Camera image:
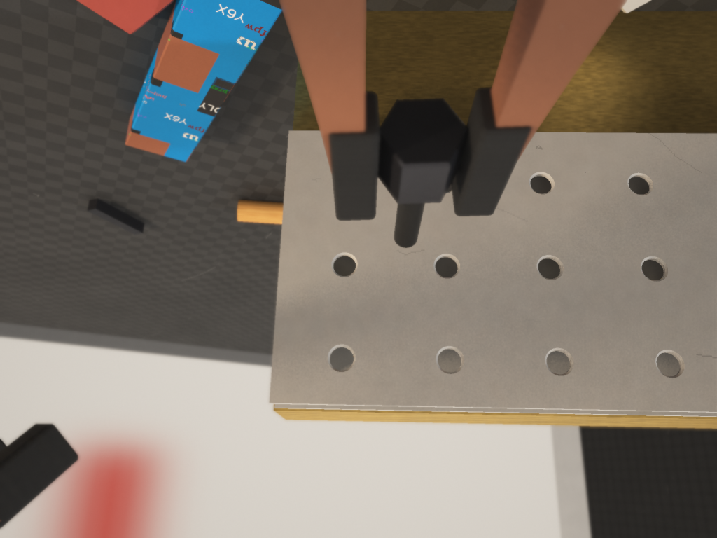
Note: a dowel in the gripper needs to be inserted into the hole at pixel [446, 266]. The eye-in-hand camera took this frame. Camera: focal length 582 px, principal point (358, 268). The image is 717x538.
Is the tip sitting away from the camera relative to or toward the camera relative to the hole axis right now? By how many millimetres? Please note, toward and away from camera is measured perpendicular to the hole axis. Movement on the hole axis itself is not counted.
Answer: Toward, 3.9 mm
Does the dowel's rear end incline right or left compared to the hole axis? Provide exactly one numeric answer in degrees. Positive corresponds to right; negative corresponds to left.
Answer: 0
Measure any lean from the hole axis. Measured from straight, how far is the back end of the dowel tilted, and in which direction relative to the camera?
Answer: 2°, away from the camera
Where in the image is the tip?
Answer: (405, 237)
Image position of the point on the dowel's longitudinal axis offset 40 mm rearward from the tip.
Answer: (420, 144)
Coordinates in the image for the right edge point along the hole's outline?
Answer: (458, 268)
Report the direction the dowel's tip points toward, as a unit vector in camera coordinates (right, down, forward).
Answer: [0.01, 0.37, 0.93]
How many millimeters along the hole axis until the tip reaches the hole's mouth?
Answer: 22.2 mm
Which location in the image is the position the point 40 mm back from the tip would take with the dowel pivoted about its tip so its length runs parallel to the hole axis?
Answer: (418, 149)
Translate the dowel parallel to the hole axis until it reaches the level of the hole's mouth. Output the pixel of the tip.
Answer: (401, 268)
